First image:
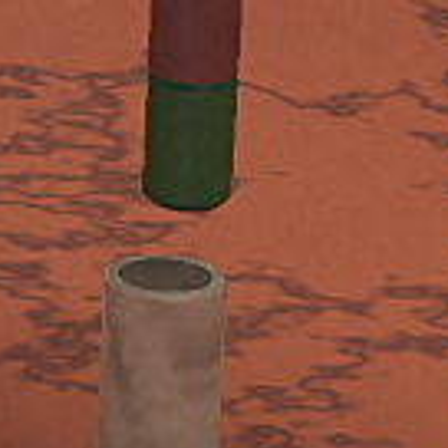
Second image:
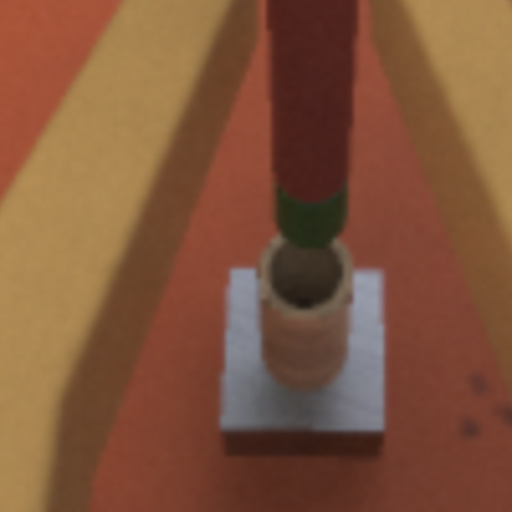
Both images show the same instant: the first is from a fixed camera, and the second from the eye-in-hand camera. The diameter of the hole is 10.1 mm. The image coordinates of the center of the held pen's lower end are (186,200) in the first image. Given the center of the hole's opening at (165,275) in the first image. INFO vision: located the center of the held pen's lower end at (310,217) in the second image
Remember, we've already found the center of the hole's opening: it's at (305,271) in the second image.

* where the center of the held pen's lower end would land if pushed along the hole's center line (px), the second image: (310,248)
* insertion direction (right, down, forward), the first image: [-0.08, 0.89, 0.45]
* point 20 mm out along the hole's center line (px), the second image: (306,205)
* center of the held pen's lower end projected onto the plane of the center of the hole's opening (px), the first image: (182,285)
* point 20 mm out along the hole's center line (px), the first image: (174,96)
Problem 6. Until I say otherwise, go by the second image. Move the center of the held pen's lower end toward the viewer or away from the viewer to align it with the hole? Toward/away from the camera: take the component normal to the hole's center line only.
toward
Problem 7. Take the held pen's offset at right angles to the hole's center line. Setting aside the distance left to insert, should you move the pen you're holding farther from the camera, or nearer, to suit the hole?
Nearer
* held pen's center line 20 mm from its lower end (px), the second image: (311,144)
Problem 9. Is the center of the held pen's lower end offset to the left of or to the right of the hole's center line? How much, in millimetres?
1 mm right
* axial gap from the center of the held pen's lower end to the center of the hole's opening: 10 mm
